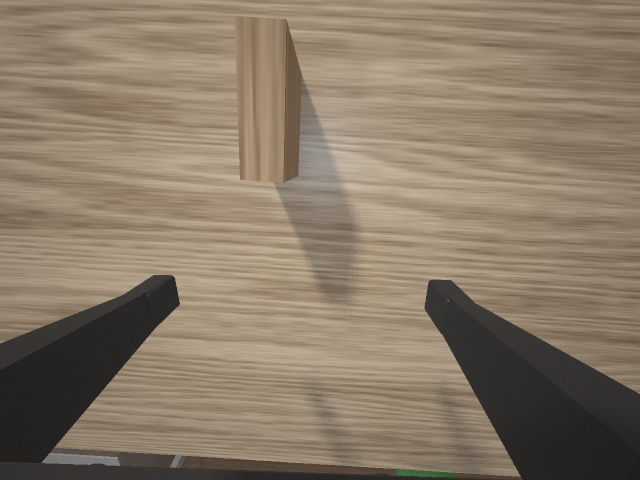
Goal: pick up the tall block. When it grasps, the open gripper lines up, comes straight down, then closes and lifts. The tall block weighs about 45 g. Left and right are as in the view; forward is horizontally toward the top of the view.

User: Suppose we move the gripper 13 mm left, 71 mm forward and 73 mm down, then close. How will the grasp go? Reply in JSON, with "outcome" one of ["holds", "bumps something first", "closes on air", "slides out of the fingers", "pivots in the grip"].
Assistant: {"outcome": "holds"}

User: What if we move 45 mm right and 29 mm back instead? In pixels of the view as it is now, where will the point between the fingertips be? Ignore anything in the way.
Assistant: (401, 352)

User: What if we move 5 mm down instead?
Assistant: (301, 287)

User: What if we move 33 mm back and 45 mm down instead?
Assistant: (309, 302)

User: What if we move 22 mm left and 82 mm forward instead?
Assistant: (224, 60)
